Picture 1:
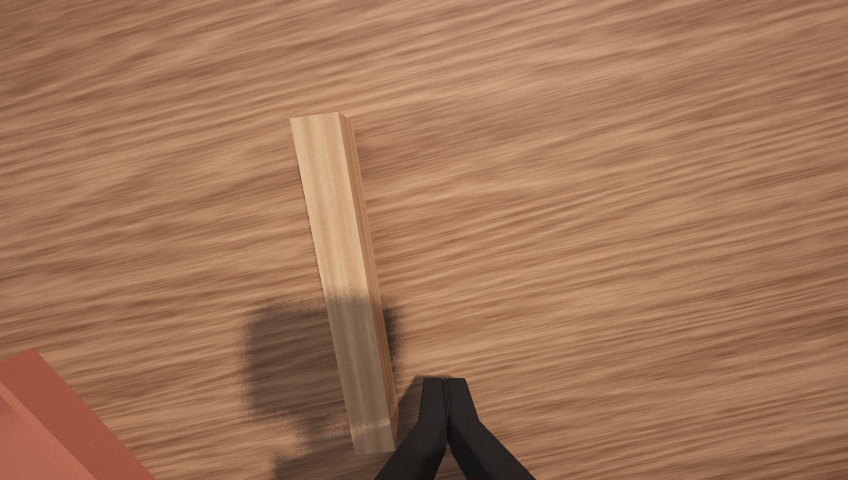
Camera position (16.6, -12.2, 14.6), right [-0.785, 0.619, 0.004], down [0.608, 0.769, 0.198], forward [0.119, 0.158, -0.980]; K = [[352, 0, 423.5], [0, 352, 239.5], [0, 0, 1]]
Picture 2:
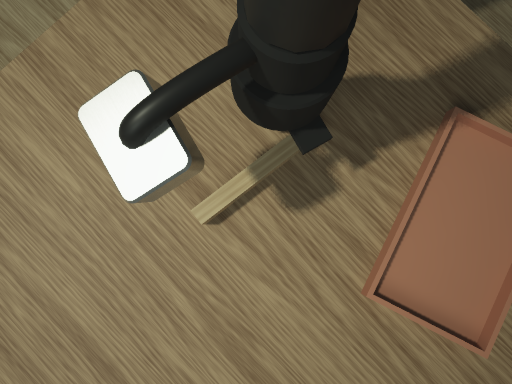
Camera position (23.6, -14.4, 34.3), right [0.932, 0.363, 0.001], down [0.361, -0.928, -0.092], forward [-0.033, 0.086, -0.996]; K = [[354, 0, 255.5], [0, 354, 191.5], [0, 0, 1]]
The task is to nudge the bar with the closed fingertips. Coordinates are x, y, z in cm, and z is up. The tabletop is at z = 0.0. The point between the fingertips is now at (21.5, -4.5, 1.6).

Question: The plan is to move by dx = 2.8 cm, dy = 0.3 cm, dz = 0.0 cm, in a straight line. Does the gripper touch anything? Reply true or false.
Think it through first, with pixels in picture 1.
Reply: Path of the gripper's tip: (444, 393) to (396, 435)
Height above the table: 1.6 cm to 1.6 cm
After 1.6 cm, a finger hits the bar at (393, 444).
Answer: true

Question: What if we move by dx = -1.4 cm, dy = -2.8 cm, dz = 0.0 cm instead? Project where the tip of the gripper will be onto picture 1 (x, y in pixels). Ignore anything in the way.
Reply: (429, 323)

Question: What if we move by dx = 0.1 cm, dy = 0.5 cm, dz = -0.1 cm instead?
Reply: (450, 400)

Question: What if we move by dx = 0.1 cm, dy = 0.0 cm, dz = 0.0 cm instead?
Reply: (442, 395)

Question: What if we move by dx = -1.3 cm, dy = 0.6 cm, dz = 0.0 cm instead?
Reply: (478, 387)

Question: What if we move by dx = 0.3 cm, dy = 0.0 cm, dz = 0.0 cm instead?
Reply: (439, 396)
